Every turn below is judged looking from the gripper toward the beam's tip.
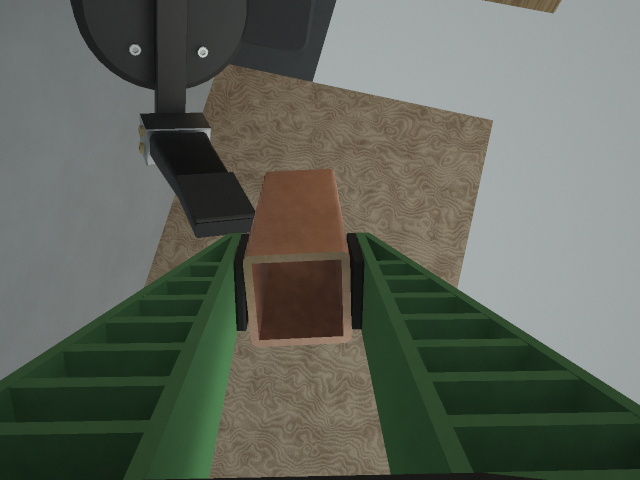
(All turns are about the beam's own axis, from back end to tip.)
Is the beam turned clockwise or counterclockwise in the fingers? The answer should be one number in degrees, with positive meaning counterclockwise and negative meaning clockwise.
2.9
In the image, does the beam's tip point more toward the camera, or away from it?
away
